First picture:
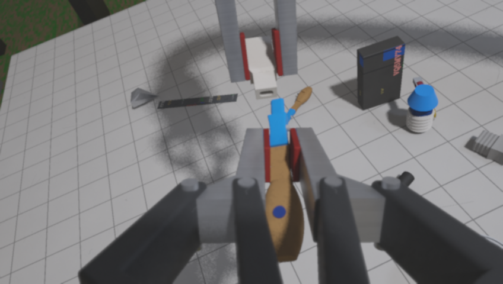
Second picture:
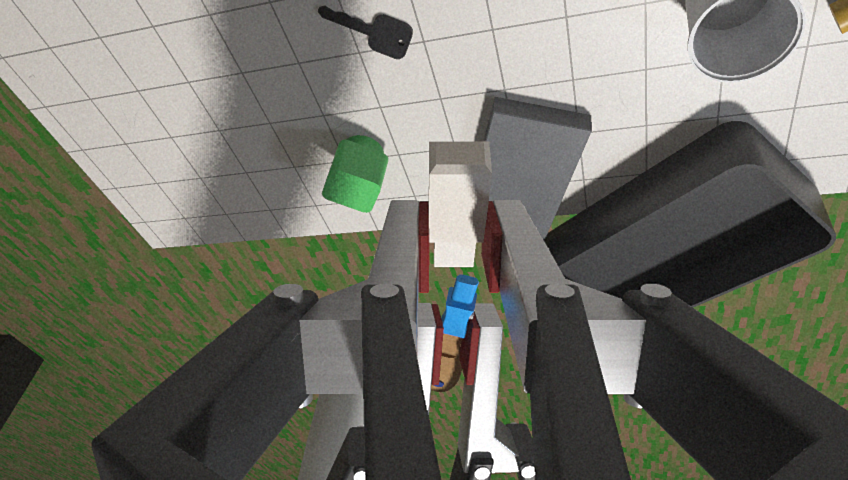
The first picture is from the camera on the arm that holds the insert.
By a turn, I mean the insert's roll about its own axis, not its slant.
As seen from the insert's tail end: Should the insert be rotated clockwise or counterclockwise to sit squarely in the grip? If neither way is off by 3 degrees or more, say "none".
Clockwise
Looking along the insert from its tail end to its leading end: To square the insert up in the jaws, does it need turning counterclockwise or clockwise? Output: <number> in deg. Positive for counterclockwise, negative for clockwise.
-15
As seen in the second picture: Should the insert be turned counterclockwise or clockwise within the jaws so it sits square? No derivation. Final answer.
Counterclockwise
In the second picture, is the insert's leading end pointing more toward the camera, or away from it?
Toward
